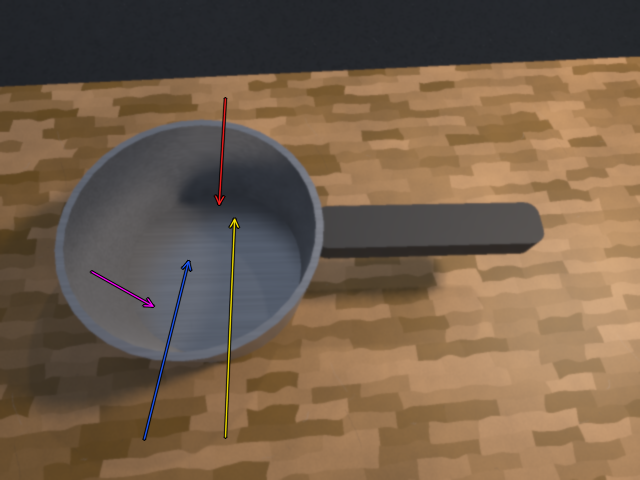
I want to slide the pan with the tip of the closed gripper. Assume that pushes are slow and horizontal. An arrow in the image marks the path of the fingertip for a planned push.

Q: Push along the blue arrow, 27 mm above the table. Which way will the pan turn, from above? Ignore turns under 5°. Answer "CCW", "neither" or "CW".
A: CW
